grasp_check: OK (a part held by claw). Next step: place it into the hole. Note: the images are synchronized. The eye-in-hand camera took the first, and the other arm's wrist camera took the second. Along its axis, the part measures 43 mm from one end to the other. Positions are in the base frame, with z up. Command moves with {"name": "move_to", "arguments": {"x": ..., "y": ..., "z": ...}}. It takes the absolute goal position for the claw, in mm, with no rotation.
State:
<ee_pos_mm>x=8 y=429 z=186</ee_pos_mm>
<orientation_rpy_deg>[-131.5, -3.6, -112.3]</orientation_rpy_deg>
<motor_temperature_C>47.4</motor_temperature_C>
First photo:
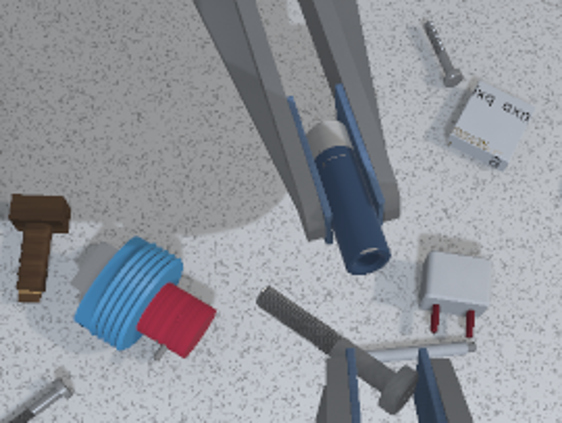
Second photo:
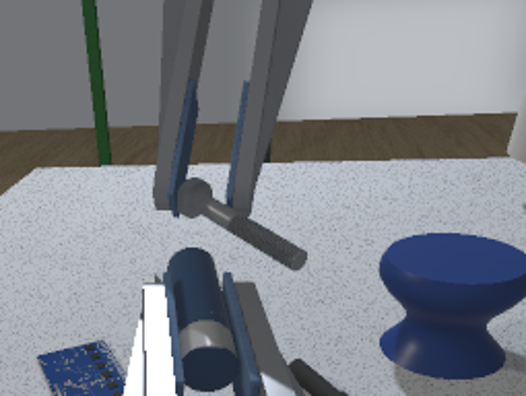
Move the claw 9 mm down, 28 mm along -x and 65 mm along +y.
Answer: {"name": "move_to", "arguments": {"x": -20, "y": 494, "z": 177}}
